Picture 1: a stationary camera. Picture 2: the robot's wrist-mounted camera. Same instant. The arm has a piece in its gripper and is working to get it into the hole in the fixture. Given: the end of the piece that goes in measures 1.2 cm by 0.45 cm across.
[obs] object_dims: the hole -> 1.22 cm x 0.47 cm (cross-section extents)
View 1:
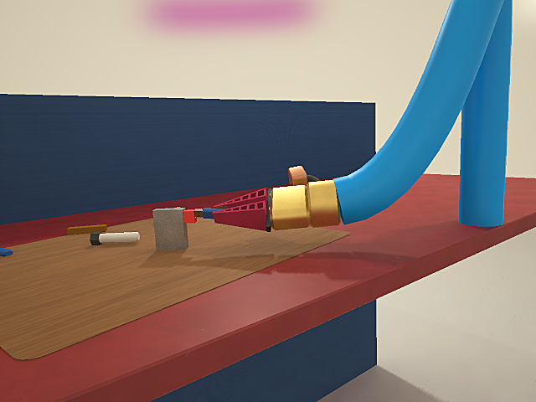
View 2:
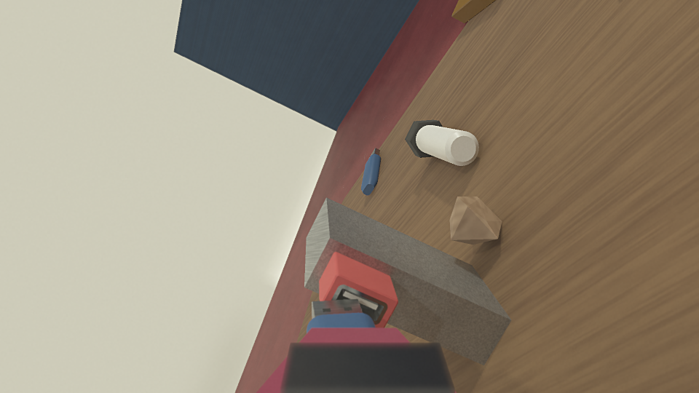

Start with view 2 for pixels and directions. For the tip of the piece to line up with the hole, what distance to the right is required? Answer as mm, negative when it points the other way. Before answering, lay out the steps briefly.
Tip at [334, 307], hole at [359, 304]
Gap along the axis ≈ 0.6 mm
Pushed straight in, it lands at [334, 306]
Its miss has a component of 24.4 px to the left
Scale that way ≈ 3.87 px/mm
Offset = 24.4 / 3.87 = 6.3 mm
Answer: +6.3
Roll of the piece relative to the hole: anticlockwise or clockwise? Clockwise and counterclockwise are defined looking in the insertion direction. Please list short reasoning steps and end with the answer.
Across its tip, its midline runs from [311, 309] to [358, 306]
Matched to the hole, that would run from [313, 299] to [355, 316]
So it's rolled about 27° anticlockwise
Answer: anticlockwise
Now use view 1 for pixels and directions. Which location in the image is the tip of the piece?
[195, 213]
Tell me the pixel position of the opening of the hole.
[195, 216]
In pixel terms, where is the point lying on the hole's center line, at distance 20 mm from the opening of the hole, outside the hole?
[209, 216]
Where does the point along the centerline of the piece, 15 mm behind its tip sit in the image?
[205, 213]
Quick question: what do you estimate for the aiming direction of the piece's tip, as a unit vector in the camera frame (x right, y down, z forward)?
[-1.00, -0.03, 0.06]
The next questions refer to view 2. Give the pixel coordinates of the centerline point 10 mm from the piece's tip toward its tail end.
[339, 326]
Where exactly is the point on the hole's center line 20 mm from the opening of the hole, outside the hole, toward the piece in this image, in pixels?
[366, 343]
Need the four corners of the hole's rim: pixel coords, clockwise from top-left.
[342, 287], [384, 306], [376, 321], [334, 303]
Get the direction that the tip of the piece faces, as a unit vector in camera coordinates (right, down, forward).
[-0.13, -0.26, 0.96]
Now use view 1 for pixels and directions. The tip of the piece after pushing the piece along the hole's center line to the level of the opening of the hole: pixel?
[194, 213]
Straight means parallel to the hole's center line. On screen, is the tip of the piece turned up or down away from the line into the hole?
up
